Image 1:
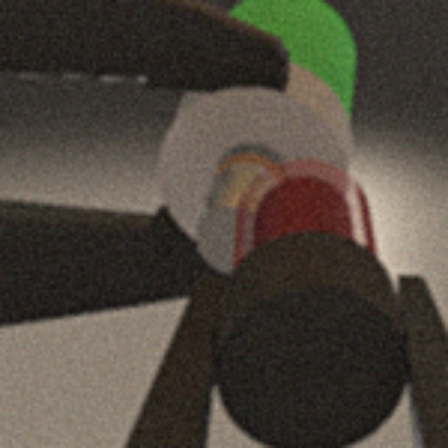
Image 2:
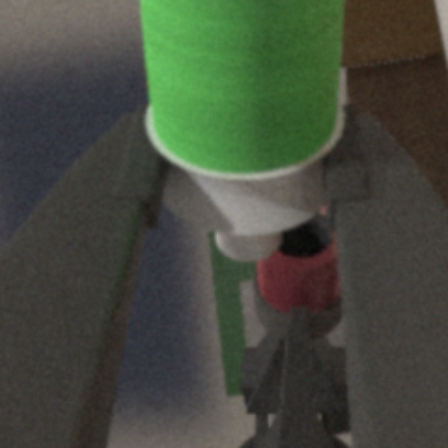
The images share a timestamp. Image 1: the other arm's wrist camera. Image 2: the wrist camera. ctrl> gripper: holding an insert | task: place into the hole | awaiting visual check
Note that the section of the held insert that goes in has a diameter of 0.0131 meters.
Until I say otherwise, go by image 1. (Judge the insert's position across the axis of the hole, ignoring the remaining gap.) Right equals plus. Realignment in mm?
10.4 mm
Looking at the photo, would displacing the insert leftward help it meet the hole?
No
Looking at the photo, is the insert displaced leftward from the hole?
Yes
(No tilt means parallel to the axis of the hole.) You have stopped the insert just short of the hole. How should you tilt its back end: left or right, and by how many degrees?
Left, 8°
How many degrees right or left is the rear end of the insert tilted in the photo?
8° right.
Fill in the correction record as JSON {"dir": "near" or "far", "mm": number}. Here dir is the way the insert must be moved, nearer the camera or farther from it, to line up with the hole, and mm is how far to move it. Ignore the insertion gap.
{"dir": "near", "mm": 10.9}
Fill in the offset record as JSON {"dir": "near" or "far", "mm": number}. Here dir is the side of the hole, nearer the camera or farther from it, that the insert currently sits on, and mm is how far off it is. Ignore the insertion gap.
{"dir": "far", "mm": 10.9}
